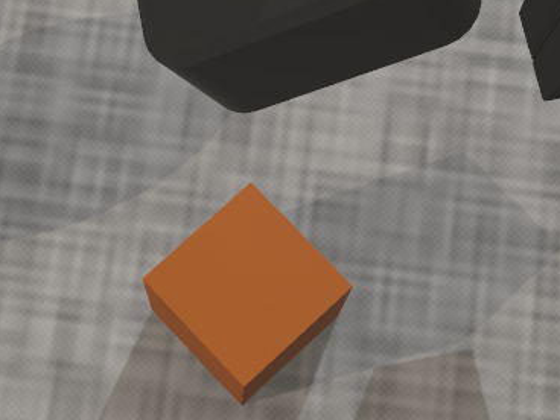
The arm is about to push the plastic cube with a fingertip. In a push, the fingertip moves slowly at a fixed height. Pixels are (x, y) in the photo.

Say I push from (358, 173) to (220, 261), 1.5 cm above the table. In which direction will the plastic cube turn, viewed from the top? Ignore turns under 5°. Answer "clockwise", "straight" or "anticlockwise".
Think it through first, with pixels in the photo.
In the photo, it goes mostly left.
The center of mass is at (246, 298).
The push's line passes above the center of mass.
Pushing left, above the center of mass, turns it counterclockwise.
Answer: anticlockwise
